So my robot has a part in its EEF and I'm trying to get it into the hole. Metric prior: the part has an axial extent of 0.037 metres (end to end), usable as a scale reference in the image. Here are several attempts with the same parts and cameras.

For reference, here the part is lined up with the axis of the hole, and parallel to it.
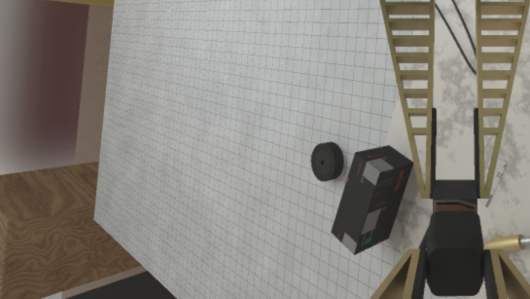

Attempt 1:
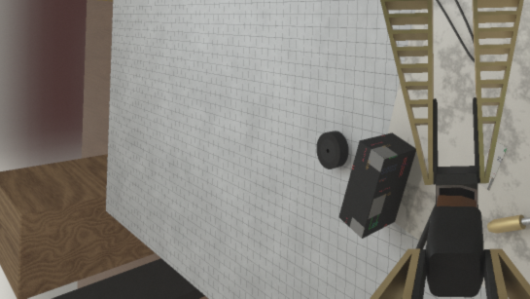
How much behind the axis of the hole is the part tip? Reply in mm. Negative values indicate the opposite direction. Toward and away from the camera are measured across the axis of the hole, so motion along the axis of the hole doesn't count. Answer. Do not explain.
-2.1
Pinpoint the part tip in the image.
(457, 210)
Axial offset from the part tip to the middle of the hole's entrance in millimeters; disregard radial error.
12.4 mm

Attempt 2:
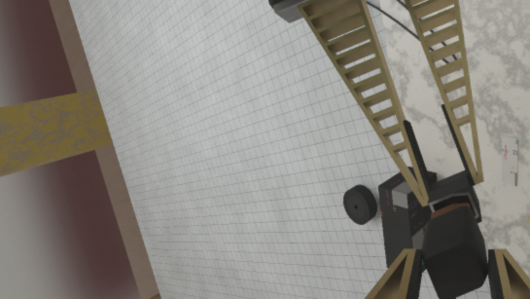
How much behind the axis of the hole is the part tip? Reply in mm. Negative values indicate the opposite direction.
-0.1
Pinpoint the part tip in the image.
(455, 220)
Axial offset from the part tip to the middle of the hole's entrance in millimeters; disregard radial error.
8.1 mm
